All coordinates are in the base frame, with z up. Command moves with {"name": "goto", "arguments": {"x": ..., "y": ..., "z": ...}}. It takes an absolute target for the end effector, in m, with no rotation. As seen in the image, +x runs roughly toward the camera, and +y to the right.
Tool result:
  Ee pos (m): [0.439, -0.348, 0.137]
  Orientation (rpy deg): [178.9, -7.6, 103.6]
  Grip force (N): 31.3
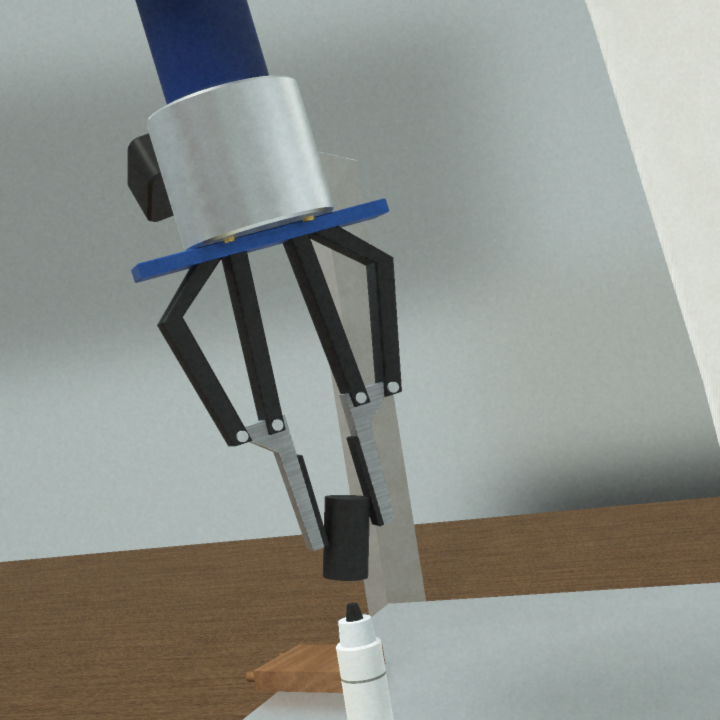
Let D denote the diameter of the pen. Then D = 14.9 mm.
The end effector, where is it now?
[0.439, -0.348, 0.137]
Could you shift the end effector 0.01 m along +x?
{"name": "goto", "arguments": {"x": 0.449, "y": -0.348, "z": 0.137}}
